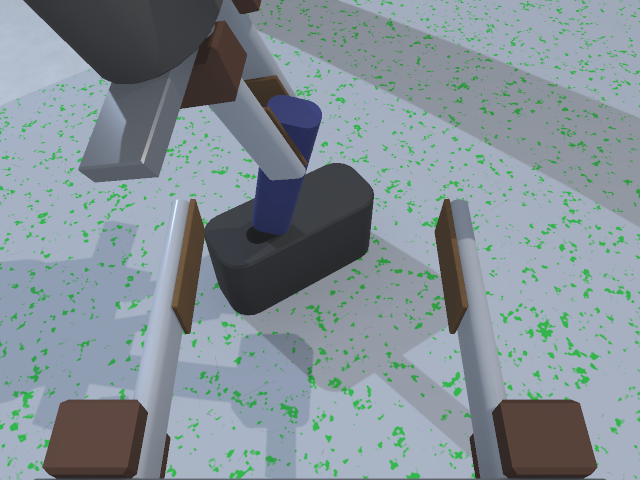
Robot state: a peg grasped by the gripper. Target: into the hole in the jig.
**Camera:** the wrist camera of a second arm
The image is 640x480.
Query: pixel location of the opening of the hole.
(264, 231)
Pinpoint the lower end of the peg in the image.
(271, 222)
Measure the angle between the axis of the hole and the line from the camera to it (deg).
39.3
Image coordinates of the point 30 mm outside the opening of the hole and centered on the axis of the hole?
(258, 186)
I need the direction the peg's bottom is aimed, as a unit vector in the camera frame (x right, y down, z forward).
[-0.17, 0.38, 0.91]
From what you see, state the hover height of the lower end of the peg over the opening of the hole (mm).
2.6
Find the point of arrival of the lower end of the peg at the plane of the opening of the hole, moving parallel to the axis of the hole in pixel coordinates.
(271, 226)
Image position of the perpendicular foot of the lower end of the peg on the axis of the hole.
(264, 227)
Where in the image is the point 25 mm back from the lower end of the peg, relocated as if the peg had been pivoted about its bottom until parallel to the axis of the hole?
(266, 185)
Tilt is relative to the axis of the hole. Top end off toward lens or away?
toward
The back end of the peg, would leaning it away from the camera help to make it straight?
Yes
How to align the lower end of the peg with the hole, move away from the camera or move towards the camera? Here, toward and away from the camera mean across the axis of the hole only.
towards
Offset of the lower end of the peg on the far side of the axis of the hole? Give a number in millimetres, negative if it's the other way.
2.2
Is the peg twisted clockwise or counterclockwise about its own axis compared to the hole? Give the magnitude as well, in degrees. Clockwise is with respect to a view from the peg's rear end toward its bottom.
40.1 degrees clockwise
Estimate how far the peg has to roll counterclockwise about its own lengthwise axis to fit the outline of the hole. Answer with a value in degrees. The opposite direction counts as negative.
40.1
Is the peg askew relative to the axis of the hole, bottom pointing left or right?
left
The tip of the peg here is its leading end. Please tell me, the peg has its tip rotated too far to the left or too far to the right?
Too far to the left.
